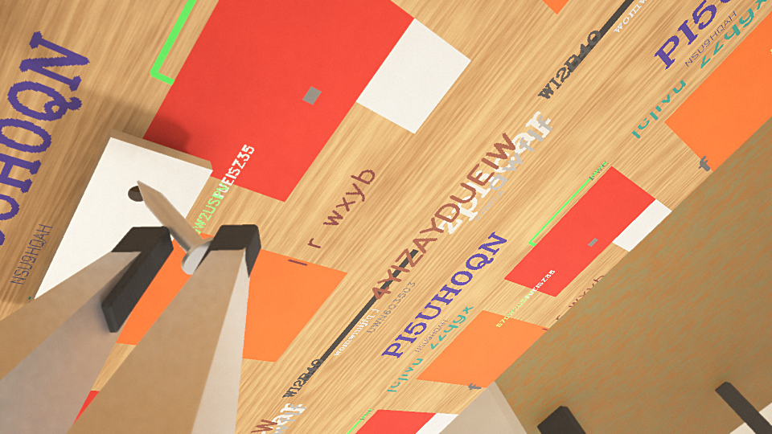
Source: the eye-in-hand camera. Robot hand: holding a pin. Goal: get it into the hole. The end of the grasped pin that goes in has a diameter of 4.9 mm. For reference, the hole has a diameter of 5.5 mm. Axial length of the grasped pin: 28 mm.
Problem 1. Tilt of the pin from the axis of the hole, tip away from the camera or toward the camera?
toward
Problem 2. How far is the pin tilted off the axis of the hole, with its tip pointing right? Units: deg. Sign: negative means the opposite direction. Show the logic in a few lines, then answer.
Tip at (138, 181)
20 mm back along its center line: (184, 234)
If it were straight, that would be at (143, 233)
The difference has a component of 41.8 px right
At about 4.75 px/mm, that's 41.8 / 4.75 = 8.8 mm
Its back end leans asin(8.8 / 20) = 26° that way, so its tip points left
So: -26
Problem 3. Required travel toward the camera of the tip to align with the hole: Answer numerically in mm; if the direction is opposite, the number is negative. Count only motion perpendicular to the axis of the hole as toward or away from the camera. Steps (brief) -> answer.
Tip at (138, 181), hole at (138, 193)
Gap along the axis ≈ 7.6 mm
Pushed straight in, it lands at (136, 164)
Its miss has a component of 29.7 px toward the camera
Scale that way ≈ 3.15 px/mm
Offset = 29.7 / 3.15 = 9.4 mm
So: -9.4
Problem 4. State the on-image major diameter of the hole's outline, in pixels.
22
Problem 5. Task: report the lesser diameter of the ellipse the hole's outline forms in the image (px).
16
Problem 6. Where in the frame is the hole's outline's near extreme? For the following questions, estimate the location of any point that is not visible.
(138, 185)
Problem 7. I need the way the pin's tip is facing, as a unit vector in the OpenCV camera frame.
[-0.69, -0.64, 0.32]
